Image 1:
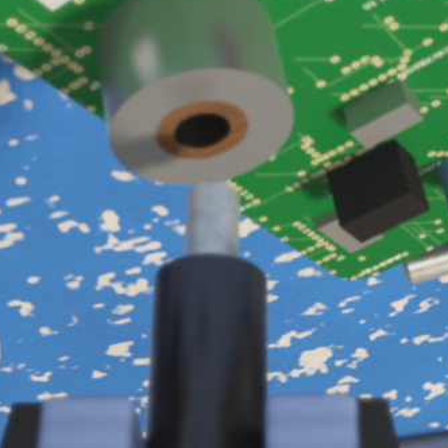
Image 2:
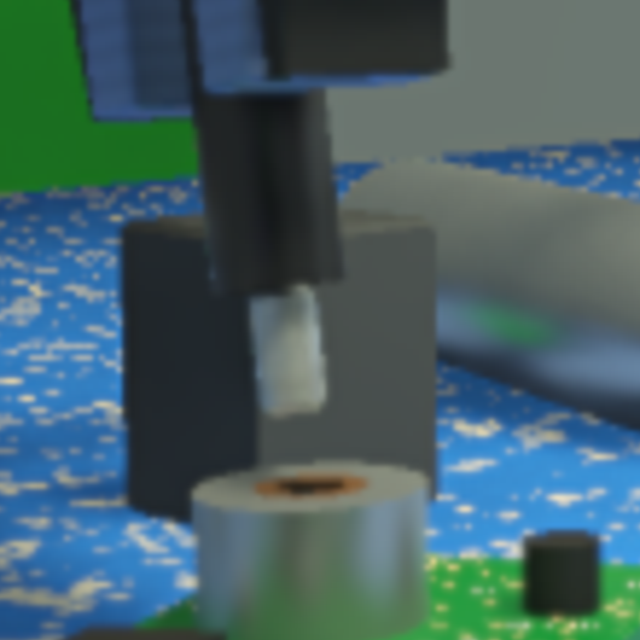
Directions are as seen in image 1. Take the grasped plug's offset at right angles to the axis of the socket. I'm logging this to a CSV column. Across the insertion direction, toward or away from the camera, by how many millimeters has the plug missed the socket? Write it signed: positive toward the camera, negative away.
-1.5
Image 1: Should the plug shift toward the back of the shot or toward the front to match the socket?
Toward the front
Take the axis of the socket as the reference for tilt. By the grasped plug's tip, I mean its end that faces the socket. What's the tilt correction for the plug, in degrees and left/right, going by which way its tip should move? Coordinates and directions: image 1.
10.2° left
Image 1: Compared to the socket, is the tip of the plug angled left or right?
Right.
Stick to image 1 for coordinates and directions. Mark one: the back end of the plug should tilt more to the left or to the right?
right
